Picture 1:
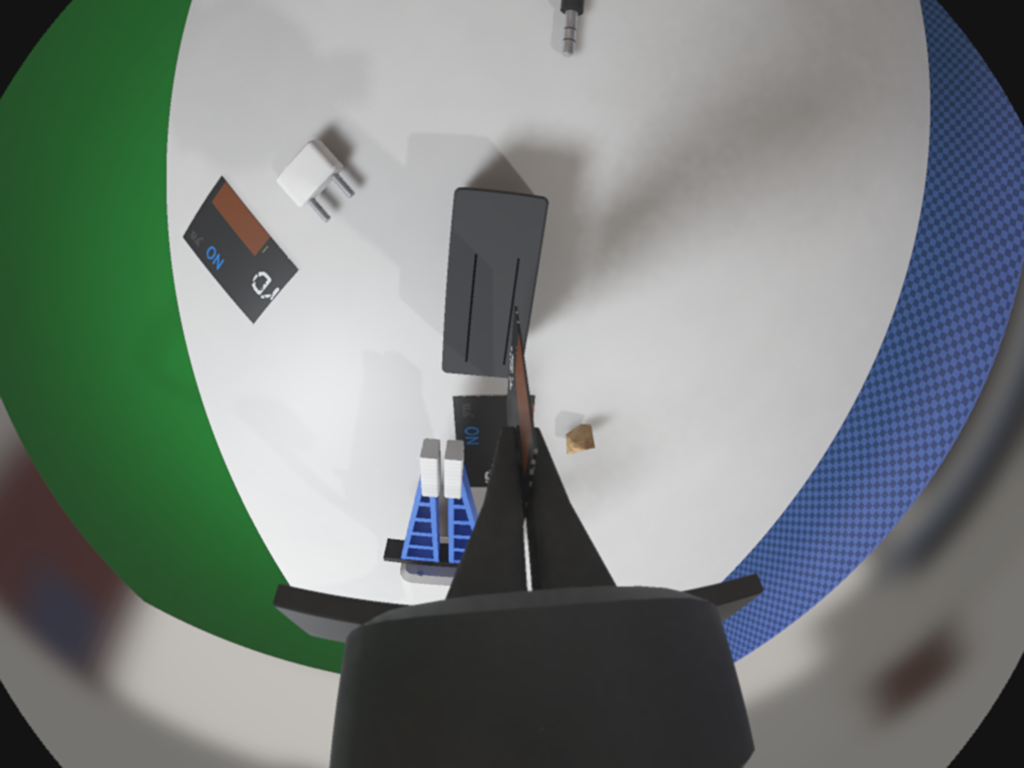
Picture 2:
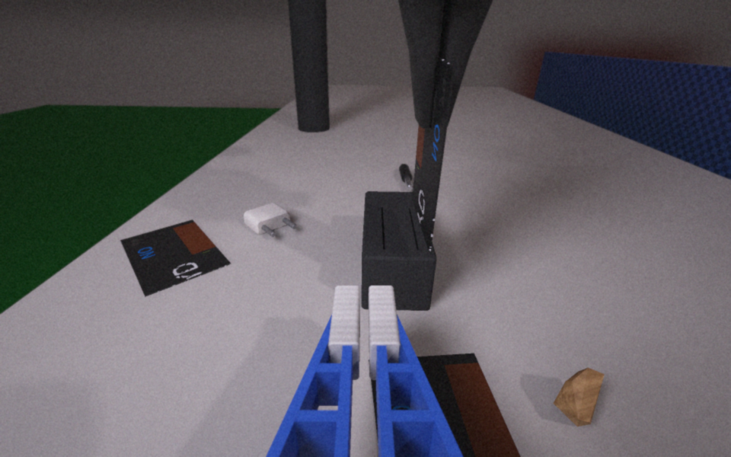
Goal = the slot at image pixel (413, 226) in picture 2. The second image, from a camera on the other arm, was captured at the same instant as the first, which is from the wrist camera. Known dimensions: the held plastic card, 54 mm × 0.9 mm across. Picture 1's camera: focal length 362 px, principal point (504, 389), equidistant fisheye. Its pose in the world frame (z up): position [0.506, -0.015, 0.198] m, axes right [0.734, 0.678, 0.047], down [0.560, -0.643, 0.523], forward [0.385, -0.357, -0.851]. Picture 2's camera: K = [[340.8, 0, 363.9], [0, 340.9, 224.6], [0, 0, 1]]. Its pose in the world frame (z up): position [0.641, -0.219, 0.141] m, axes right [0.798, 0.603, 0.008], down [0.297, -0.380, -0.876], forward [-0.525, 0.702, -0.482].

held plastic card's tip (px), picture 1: (511, 356)
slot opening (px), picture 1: (510, 314)
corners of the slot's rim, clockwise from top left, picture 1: (517, 260), (519, 260), (505, 363), (503, 363)
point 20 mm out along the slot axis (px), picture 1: (513, 330)
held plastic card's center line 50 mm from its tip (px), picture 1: (517, 430)
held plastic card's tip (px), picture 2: (420, 223)
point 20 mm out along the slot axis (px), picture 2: (415, 197)
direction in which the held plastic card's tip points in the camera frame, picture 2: [0.00, 0.83, 0.55]
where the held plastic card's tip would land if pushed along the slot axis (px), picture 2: (418, 240)
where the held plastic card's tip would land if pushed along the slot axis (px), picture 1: (509, 346)
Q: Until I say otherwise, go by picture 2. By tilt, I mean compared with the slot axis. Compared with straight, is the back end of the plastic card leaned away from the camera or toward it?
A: Toward the camera
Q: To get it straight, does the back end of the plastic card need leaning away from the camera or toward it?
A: Away from the camera
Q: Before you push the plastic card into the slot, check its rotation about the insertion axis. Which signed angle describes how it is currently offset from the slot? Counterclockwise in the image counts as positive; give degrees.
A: +3.7°
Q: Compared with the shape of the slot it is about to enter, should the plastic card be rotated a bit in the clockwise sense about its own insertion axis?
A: Yes
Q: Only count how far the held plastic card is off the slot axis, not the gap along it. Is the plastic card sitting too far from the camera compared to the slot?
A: No
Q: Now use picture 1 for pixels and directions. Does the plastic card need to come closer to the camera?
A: Yes.
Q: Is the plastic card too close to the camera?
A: No.
